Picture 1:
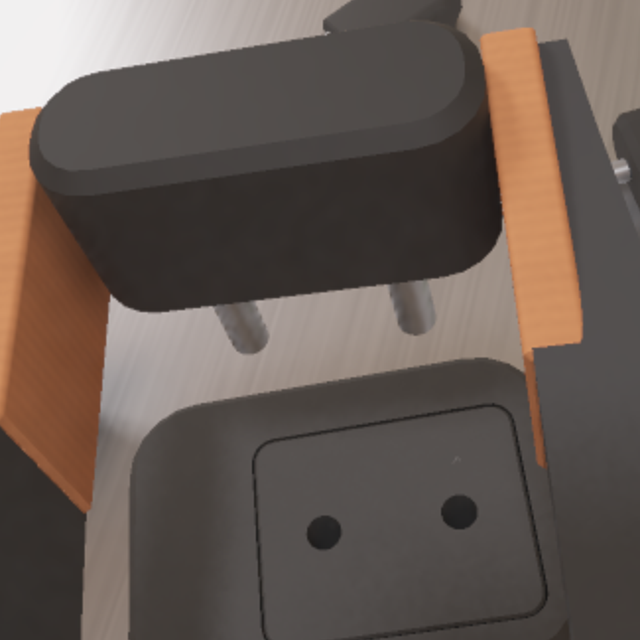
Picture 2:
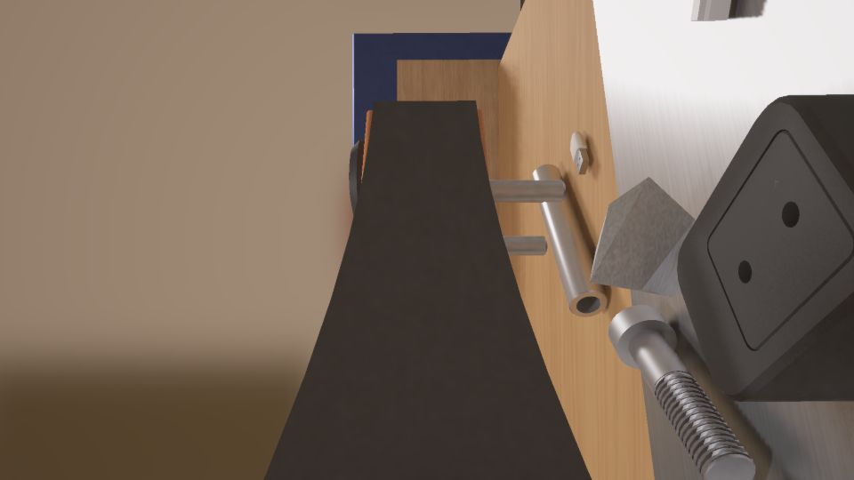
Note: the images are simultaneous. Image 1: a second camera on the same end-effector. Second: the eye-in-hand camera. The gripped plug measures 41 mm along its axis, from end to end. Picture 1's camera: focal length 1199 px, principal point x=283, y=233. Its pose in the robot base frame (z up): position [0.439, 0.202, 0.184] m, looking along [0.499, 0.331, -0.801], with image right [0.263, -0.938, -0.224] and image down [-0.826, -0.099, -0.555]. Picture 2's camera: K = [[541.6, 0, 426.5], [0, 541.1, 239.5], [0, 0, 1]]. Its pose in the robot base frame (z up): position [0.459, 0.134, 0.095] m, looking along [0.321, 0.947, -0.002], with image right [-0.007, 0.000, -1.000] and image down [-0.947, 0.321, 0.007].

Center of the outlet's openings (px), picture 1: x=391, y=522
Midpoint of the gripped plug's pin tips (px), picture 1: x=333, y=330
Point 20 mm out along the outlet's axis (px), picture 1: x=366, y=464
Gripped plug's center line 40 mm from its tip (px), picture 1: x=247, y=101
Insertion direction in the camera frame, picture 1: [0.22, 0.56, 0.80]
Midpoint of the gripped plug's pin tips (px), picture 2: x=554, y=220
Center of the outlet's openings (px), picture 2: x=766, y=245
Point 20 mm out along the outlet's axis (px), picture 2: x=668, y=245
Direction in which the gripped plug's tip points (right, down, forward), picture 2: [1.00, 0.00, 0.01]
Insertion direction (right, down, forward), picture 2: [1.00, -0.01, 0.00]
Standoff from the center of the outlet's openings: 42.4 mm
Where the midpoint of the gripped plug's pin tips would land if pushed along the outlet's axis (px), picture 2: x=755, y=219
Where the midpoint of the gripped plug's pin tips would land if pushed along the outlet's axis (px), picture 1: x=390, y=478

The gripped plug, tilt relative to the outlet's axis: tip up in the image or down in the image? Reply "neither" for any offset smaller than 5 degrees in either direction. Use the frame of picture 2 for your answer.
neither

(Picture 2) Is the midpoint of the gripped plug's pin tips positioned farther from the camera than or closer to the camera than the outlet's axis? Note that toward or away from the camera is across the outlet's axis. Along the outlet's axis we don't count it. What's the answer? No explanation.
Farther

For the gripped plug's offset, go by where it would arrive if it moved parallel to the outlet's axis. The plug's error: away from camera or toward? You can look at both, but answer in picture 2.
Away from the camera.

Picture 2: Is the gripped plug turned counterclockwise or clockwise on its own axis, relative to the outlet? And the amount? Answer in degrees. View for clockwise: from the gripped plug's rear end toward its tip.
Clockwise, 4 degrees

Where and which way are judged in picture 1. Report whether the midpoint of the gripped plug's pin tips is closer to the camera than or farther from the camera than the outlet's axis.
Farther

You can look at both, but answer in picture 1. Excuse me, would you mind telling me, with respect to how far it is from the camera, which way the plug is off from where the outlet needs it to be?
Too far from the camera
